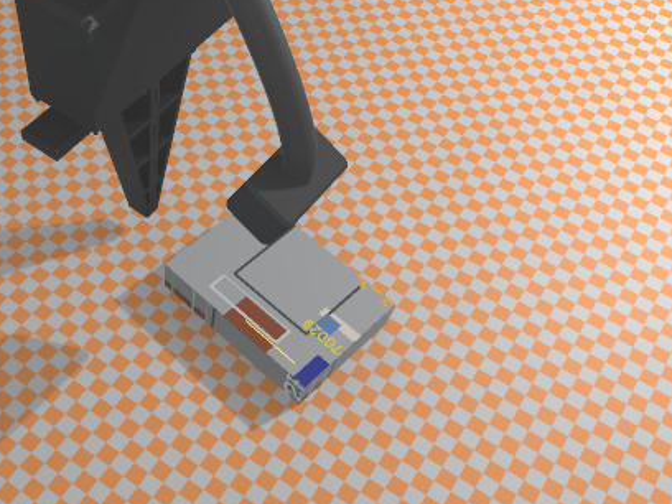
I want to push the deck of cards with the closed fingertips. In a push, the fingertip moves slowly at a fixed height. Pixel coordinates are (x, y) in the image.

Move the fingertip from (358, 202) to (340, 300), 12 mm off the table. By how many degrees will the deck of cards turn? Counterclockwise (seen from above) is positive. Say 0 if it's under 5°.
-21
